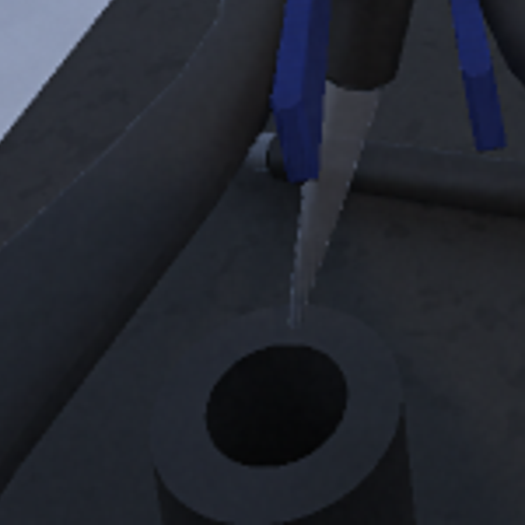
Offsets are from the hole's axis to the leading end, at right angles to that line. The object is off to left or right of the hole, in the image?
Right
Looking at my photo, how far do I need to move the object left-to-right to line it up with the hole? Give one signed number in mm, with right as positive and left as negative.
-2.4 mm
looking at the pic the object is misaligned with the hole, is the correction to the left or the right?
to the left
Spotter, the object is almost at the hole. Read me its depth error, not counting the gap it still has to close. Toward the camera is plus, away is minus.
-1.5 mm
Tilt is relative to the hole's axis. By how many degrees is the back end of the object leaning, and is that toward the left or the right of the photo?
17°, toward the right.
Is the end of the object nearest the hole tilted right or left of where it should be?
left
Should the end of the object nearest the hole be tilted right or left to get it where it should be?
right
